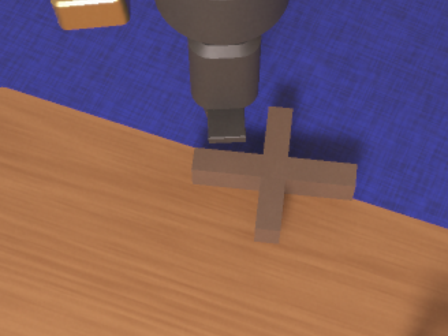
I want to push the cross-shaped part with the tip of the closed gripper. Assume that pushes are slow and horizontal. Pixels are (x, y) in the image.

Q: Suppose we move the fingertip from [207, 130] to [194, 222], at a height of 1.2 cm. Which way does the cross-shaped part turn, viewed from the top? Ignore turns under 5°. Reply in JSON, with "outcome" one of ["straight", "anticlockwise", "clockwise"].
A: {"outcome": "anticlockwise"}
